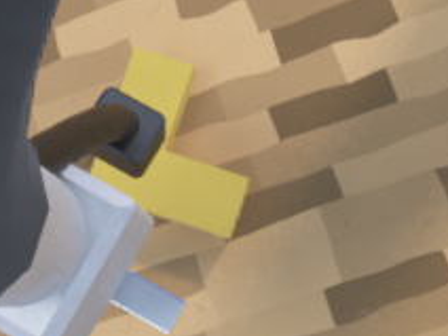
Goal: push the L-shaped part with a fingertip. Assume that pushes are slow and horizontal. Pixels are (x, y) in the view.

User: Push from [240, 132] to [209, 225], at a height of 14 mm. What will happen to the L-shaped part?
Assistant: It slides, and turns clockwise by about 30° (seen from above).
